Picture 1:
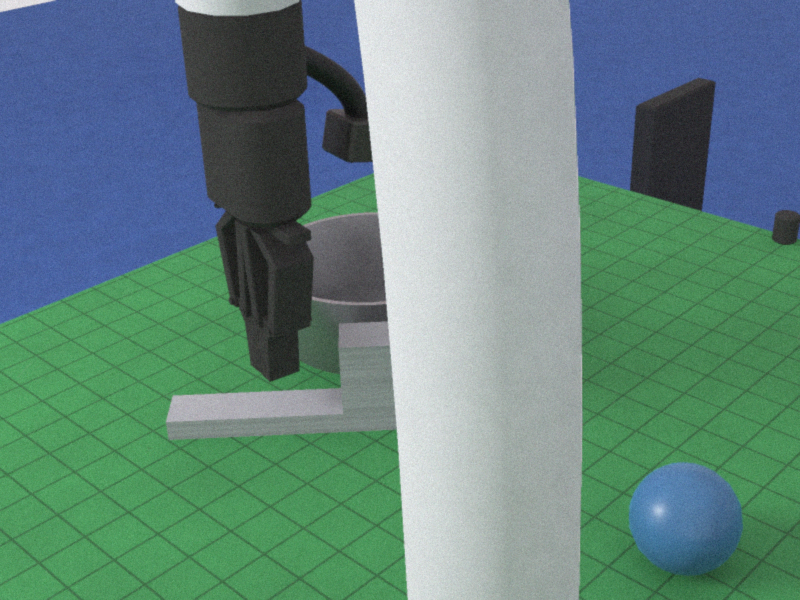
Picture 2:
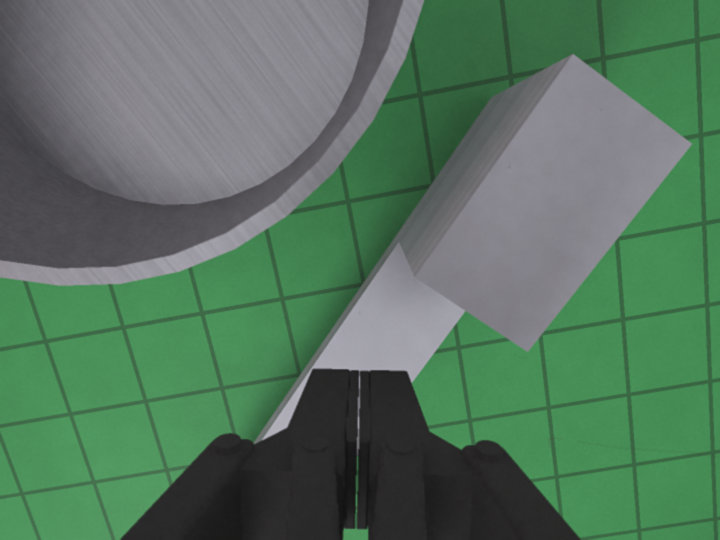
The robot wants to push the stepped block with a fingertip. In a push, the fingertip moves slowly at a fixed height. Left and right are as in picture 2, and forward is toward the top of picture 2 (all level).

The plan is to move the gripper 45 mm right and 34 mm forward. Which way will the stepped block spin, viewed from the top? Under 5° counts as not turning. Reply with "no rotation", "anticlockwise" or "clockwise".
anticlockwise

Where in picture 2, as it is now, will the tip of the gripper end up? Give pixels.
(547, 275)

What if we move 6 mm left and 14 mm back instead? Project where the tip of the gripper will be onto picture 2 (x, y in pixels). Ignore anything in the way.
(337, 453)
